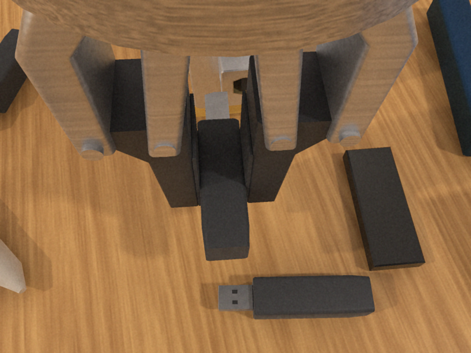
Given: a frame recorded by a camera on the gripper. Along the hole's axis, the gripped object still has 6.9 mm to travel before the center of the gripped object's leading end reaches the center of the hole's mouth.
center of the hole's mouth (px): [244, 86]
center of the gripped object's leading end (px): [216, 99]
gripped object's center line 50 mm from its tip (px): [226, 247]
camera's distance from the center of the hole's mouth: 14.1 cm
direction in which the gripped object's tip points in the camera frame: [-0.08, -0.89, 0.45]
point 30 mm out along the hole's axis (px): [256, 162]
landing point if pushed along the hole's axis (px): [214, 82]
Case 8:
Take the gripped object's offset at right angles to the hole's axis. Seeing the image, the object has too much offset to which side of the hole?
The left
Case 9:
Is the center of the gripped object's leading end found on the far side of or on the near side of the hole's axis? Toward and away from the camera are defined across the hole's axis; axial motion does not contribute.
near side
